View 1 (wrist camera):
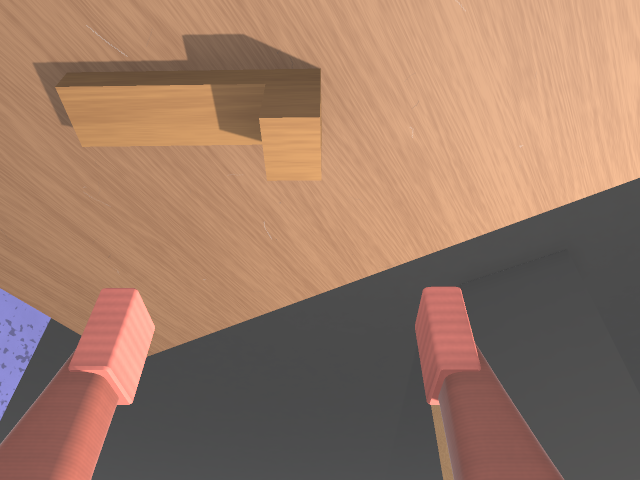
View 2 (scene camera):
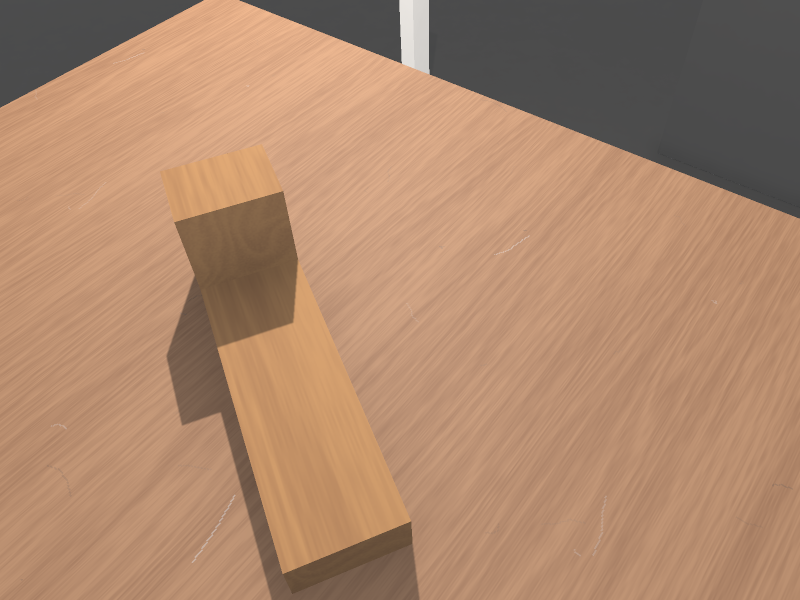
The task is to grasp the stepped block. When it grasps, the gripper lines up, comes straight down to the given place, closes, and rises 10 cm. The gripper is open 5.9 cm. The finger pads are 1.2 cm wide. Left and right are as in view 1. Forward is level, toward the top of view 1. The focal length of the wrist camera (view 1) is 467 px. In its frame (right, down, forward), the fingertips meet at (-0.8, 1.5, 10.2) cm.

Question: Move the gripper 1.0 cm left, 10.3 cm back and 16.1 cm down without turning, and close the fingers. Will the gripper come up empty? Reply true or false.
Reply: true

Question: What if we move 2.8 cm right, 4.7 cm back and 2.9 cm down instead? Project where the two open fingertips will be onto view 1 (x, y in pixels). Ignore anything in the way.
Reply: (291, 322) and (469, 322)
